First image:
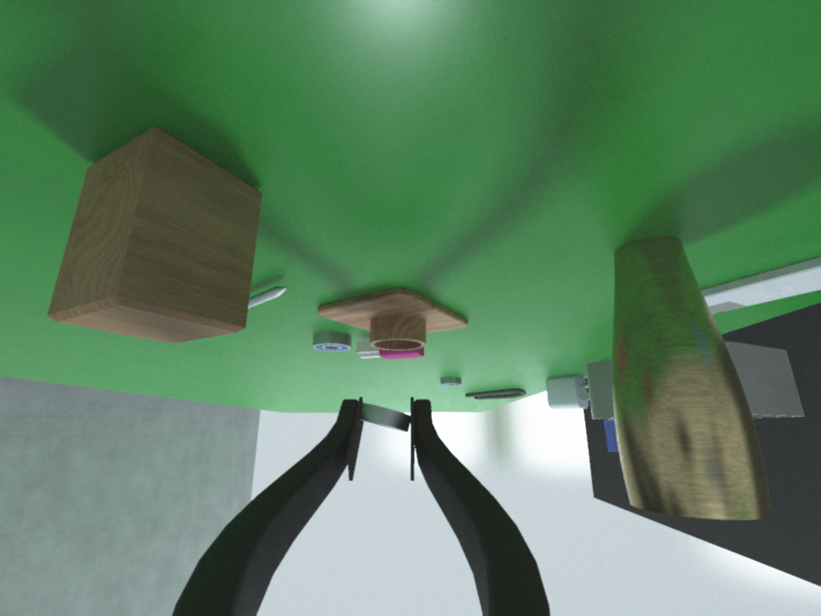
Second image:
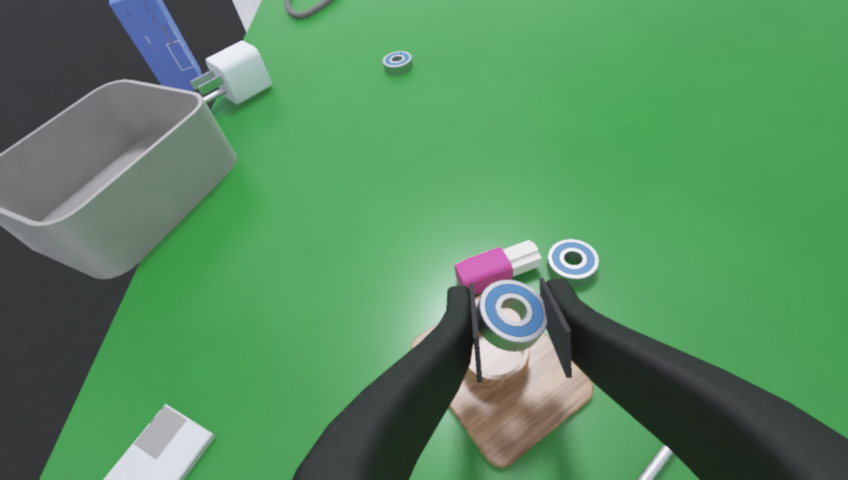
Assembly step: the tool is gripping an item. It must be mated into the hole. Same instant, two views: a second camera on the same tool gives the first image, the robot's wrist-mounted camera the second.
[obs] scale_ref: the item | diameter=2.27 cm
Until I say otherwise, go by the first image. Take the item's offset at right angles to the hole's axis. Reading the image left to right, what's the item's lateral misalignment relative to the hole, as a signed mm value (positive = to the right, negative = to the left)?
-4.5 mm

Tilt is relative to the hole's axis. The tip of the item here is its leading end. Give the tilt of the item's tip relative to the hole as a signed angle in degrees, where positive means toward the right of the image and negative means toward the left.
+15°

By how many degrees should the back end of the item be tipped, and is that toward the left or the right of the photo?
15°, toward the right.

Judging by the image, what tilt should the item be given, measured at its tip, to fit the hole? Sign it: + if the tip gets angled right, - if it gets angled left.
-15°

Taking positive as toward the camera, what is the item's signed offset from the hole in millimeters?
+5.1 mm
